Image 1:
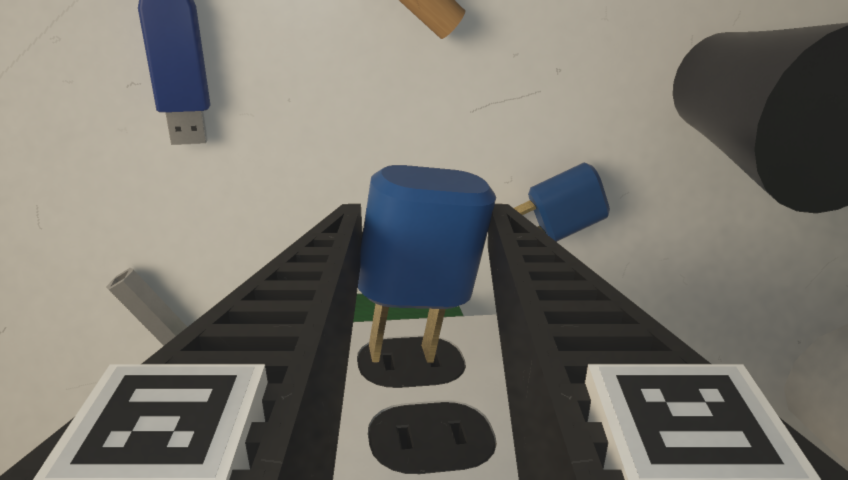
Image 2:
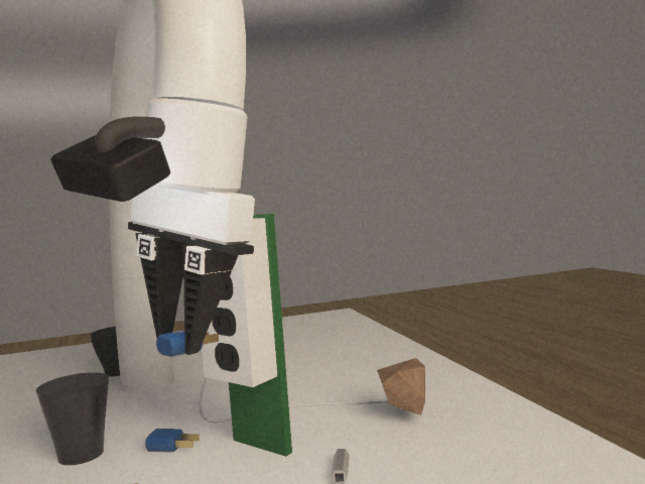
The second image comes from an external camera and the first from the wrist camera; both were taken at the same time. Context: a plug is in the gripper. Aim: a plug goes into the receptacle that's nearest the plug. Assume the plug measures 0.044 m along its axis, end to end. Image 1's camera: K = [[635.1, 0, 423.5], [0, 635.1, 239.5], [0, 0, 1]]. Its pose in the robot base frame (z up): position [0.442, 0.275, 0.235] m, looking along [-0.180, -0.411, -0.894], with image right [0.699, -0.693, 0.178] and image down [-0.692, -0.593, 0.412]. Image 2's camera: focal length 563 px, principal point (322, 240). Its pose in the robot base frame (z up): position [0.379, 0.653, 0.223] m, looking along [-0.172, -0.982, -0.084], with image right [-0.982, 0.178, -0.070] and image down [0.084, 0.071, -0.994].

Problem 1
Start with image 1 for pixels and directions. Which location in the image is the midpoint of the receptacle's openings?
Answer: (431, 434)
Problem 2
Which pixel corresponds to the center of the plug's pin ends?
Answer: (400, 354)
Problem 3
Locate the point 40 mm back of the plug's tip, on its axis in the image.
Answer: (432, 198)
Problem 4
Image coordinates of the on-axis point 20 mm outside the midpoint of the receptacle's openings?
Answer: (436, 363)
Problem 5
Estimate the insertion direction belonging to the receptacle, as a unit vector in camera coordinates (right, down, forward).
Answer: [-0.05, 0.91, 0.41]
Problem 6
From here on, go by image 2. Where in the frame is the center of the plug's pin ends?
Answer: (213, 336)
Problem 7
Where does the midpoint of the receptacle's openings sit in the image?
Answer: (223, 321)
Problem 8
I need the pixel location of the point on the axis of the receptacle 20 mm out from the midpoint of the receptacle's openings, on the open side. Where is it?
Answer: (205, 327)
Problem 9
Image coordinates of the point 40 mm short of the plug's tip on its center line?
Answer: (169, 344)
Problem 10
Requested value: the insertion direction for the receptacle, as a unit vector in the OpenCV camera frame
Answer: [0.60, -0.11, 0.79]
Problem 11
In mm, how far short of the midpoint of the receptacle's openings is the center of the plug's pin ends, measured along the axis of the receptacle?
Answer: 18 mm
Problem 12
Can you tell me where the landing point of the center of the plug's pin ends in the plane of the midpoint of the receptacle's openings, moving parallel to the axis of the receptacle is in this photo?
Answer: (230, 331)
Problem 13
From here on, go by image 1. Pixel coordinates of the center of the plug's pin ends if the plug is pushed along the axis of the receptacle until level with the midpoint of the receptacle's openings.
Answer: (398, 416)
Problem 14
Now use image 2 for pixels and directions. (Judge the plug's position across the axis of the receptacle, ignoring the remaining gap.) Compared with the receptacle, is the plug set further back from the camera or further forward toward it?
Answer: Further forward
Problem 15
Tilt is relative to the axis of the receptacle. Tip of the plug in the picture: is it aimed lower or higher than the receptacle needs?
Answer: lower
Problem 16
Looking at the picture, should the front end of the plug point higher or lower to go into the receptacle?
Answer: higher
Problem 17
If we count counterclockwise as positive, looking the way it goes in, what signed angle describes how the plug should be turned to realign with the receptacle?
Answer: -2°
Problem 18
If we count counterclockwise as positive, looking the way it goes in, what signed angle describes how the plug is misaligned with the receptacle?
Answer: 2°
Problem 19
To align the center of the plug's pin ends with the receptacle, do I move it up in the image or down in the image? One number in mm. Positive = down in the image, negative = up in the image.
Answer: -9
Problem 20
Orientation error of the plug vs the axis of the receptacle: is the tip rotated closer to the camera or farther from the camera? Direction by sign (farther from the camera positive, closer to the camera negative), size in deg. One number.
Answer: -5
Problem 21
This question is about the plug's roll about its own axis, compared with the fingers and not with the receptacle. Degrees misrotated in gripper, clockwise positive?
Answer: -12°
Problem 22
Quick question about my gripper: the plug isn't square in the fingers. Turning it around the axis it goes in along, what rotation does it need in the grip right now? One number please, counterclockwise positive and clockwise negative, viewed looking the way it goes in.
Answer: -12°
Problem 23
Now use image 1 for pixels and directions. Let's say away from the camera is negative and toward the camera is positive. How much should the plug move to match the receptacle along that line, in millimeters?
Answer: +6 mm
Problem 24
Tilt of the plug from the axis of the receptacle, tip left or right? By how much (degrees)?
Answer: Left, 7°
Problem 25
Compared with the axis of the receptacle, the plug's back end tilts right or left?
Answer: Right
